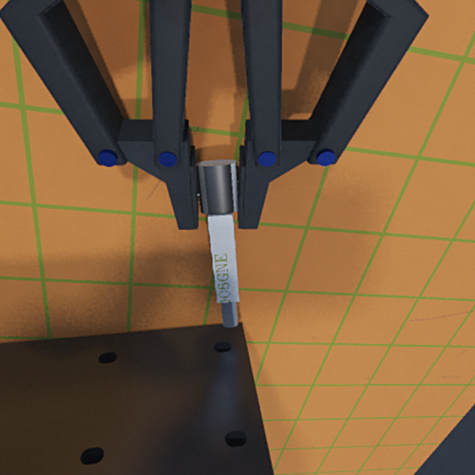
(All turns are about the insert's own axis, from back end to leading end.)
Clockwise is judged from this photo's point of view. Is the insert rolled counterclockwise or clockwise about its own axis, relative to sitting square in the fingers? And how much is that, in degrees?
0 degrees
